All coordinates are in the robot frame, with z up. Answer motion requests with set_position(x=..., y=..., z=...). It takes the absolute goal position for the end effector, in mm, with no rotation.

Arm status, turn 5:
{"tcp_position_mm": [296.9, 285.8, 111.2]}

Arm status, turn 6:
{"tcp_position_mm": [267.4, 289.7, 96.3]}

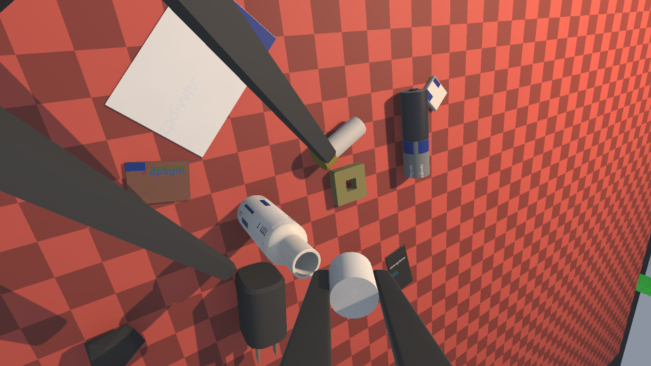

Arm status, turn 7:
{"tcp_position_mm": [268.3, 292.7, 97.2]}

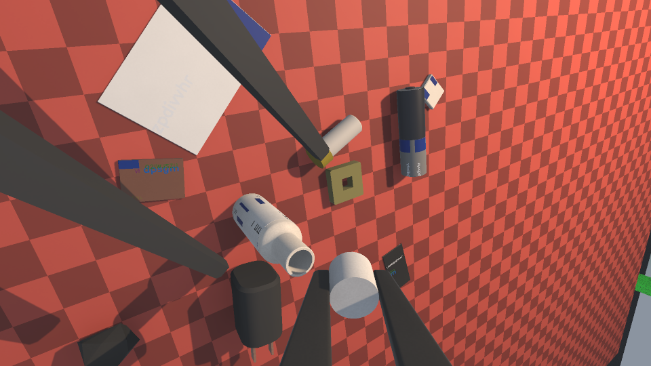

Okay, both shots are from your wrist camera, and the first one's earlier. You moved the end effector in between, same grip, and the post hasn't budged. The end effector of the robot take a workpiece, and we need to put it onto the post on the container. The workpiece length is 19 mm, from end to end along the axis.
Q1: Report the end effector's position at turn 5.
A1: [296.9, 285.8, 111.2]
